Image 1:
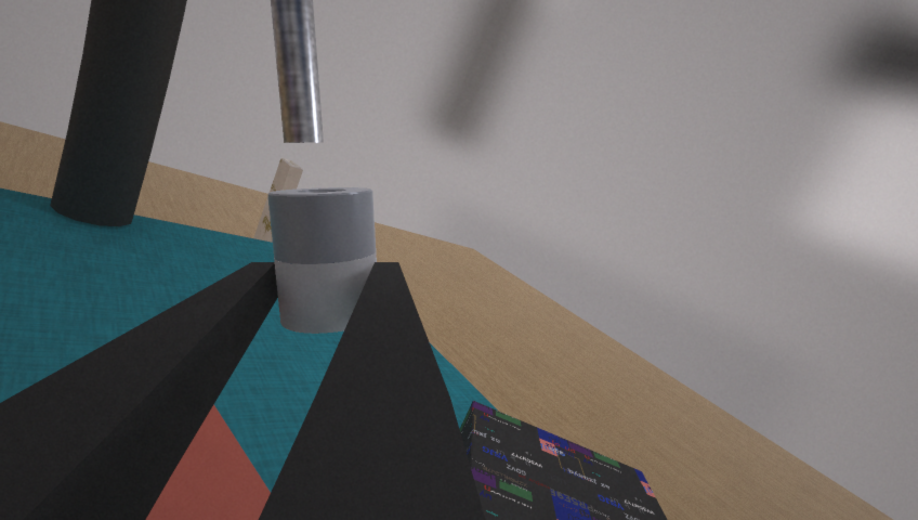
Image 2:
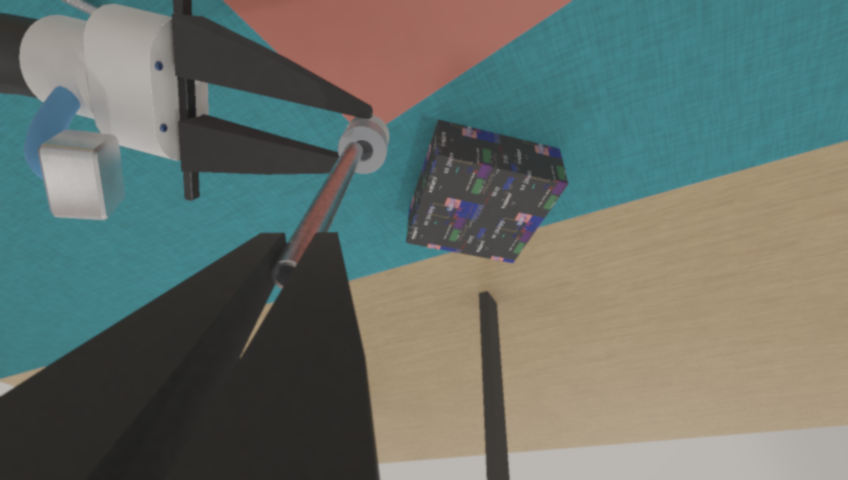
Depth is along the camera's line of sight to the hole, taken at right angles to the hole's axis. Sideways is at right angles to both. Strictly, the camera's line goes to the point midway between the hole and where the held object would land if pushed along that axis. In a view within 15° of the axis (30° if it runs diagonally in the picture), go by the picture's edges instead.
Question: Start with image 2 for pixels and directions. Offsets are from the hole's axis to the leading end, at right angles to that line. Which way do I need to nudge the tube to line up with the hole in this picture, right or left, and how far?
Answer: Right, 3.8 mm
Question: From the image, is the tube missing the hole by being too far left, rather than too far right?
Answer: Yes
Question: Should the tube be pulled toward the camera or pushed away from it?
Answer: pushed
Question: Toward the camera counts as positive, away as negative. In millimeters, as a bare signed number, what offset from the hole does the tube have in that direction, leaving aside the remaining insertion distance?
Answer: 1.6
